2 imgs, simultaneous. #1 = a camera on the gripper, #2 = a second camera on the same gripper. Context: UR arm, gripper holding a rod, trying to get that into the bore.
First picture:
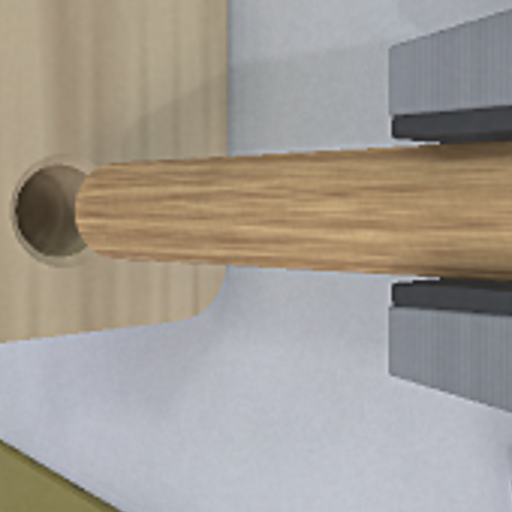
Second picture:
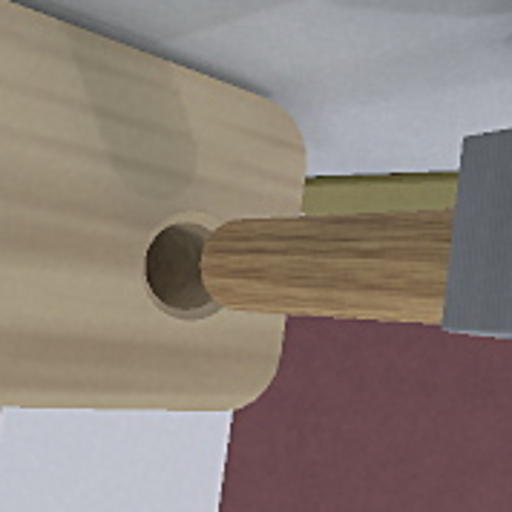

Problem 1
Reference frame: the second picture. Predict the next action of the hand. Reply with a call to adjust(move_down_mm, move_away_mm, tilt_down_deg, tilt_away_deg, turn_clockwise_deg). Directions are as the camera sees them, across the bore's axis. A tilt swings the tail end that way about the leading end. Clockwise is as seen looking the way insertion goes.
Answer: adjust(0.2, 0.0, 0, 0, 0)
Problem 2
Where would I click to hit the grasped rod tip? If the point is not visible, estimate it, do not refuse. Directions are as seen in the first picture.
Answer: (115, 210)
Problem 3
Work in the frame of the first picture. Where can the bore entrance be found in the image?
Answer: (66, 210)
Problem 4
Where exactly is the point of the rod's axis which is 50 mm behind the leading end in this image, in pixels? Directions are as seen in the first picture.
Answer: (423, 210)
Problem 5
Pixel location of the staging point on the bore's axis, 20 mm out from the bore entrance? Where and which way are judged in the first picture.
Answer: (156, 210)
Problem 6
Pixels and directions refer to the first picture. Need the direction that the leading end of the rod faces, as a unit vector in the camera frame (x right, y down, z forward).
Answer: [-0.80, 0.00, 0.60]
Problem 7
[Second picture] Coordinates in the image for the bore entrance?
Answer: (193, 266)
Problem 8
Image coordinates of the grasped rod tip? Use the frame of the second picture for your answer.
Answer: (238, 265)
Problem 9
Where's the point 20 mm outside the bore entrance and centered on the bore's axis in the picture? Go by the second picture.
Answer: (278, 266)
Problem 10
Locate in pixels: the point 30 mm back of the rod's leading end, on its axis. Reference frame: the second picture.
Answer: (392, 266)
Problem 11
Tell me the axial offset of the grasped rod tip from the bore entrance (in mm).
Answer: 11.2 mm
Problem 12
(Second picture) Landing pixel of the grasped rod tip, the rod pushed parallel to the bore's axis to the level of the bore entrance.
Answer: (193, 265)
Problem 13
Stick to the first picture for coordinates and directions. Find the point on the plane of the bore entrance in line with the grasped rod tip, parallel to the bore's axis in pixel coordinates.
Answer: (68, 210)
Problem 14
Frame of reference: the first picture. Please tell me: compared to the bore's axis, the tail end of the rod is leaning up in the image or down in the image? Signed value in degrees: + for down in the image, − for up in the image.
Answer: 0
